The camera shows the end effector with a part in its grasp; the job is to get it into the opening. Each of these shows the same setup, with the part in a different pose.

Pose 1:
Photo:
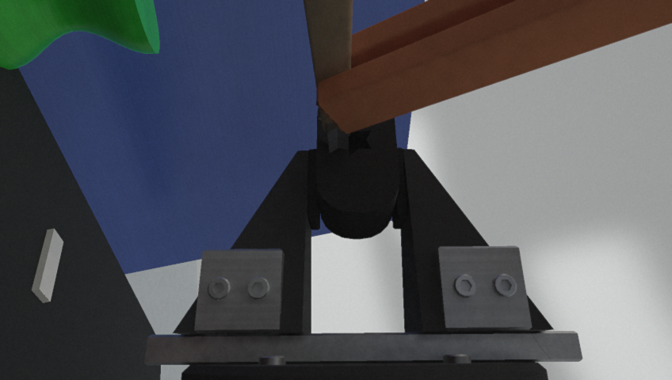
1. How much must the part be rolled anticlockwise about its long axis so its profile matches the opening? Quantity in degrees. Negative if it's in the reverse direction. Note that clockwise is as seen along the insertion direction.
7
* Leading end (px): (336, 141)
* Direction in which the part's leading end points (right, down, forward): [0.04, 0.49, 0.87]

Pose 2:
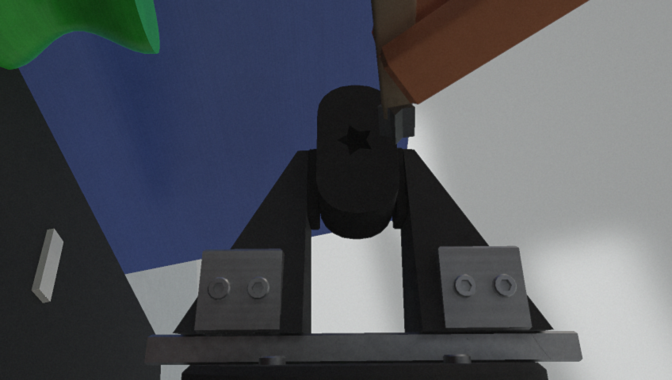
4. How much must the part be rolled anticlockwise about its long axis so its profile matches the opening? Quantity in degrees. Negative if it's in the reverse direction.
-8
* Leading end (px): (397, 132)
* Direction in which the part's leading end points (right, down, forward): [0.13, 0.65, 0.75]

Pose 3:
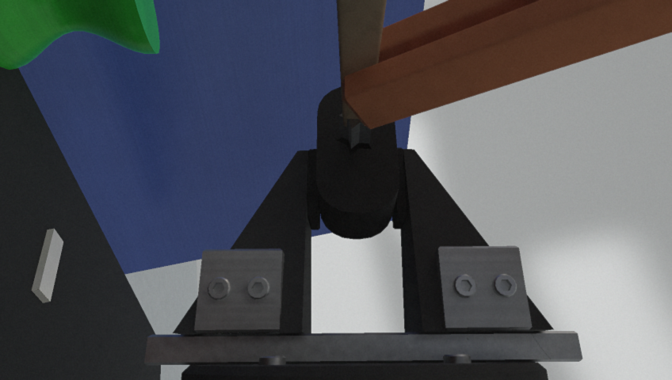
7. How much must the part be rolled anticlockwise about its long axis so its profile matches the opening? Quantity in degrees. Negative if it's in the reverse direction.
0
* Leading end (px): (355, 135)
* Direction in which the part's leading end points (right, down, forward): [0.02, 0.46, 0.89]

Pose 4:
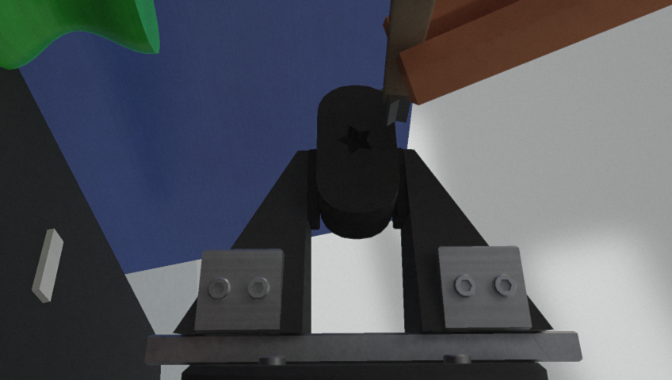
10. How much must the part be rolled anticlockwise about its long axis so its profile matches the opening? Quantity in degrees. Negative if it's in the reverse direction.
7
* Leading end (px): (393, 113)
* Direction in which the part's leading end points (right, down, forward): [0.01, 0.46, 0.89]

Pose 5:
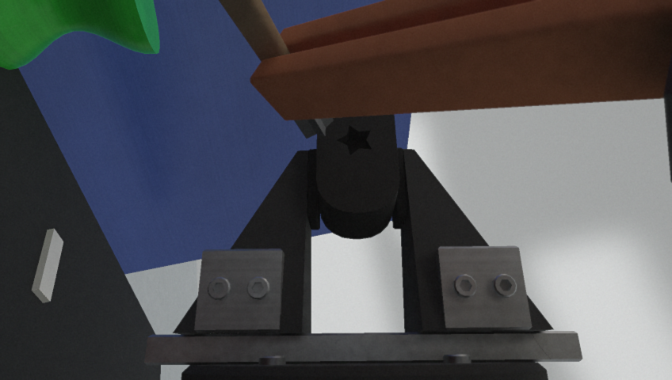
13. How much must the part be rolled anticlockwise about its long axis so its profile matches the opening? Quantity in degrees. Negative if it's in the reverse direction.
25
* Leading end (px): (318, 126)
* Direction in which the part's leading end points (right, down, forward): [0.34, 0.49, 0.80]

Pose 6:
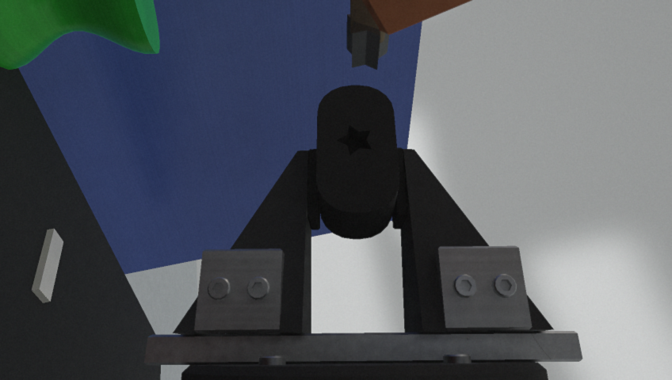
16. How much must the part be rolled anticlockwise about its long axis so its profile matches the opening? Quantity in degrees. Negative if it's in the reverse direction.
26
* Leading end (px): (366, 56)
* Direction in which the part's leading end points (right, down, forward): [0.02, 0.46, 0.89]

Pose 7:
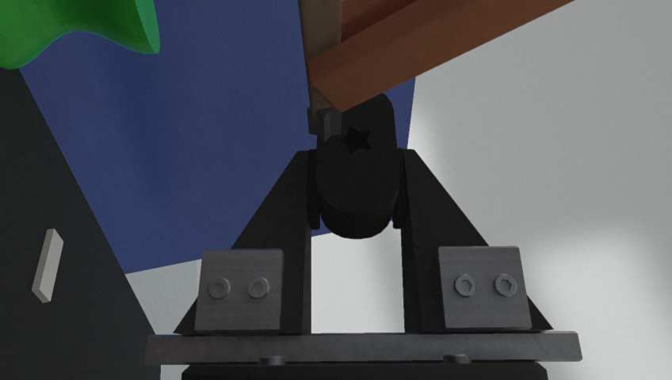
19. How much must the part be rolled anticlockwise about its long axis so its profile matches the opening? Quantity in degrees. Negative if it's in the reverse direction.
-17
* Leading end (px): (325, 130)
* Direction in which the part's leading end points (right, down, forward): [0.01, 0.58, 0.81]

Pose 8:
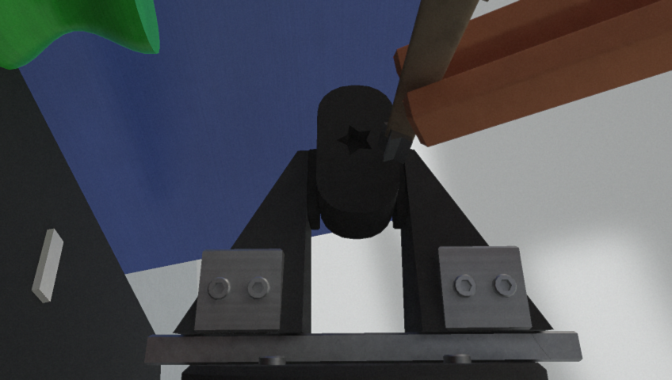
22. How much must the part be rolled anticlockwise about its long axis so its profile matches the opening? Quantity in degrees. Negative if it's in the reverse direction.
23
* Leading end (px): (393, 151)
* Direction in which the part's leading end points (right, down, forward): [-0.10, 0.51, 0.86]
